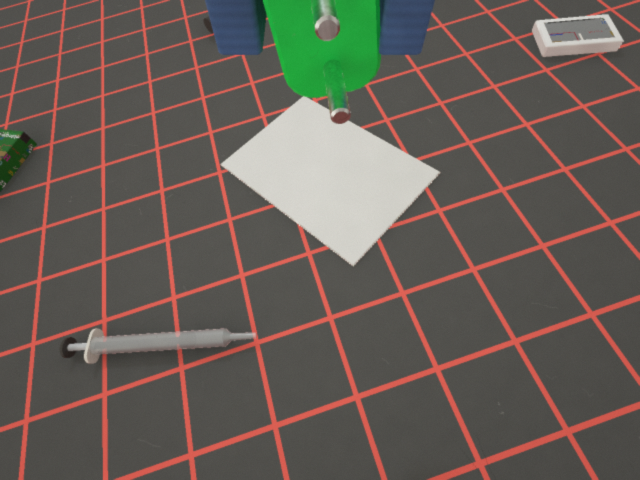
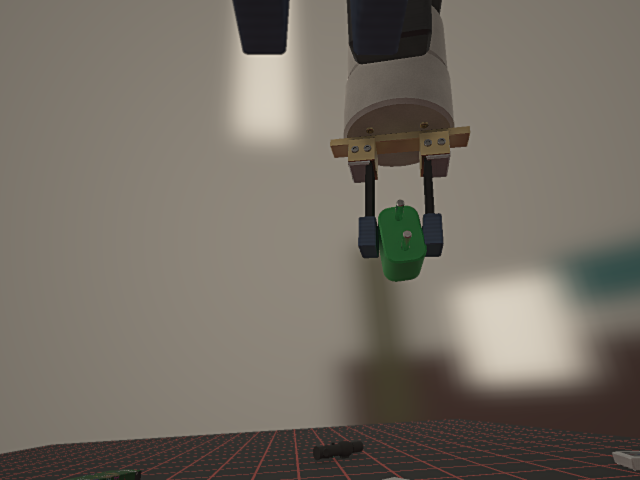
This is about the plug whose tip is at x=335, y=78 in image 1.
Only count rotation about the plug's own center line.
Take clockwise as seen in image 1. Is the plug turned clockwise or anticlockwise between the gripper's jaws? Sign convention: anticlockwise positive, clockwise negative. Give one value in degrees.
10

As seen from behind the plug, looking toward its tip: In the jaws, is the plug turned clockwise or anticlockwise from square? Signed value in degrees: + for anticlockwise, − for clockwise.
-10
